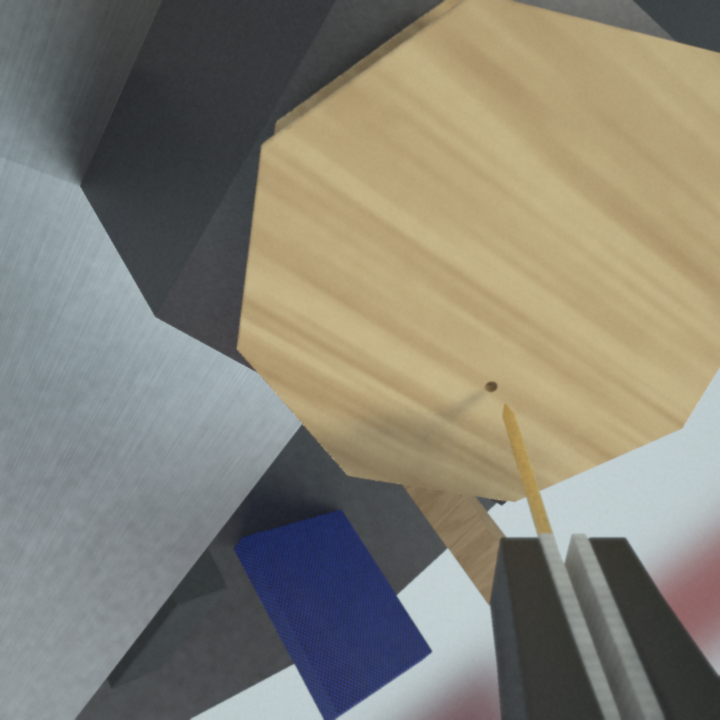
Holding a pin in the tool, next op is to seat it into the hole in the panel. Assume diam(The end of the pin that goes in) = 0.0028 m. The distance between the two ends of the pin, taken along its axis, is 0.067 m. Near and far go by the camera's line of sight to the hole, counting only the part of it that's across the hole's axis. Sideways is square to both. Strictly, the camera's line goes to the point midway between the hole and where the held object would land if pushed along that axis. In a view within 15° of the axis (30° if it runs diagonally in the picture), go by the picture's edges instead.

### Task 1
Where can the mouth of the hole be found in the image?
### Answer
[491, 386]

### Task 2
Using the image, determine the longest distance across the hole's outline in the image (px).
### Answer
13 px

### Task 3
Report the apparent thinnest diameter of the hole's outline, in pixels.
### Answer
11 px

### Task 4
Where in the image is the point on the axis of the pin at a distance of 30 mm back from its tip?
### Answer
[536, 505]

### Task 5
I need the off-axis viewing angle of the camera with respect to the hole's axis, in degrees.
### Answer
36°

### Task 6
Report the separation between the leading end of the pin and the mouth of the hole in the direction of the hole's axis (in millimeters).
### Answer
7.9 mm

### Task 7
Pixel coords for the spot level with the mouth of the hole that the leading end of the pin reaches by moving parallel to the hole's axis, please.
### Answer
[498, 384]

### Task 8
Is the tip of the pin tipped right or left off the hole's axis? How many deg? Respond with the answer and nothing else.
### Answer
right, 1°

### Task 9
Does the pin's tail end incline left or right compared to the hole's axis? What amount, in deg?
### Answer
left, 1°

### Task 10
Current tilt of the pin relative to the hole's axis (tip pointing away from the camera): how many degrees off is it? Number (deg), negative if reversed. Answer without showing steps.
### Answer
-3

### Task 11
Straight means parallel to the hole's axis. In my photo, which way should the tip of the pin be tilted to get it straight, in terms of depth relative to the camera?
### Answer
Away from the camera

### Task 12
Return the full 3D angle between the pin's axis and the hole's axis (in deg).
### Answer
4°
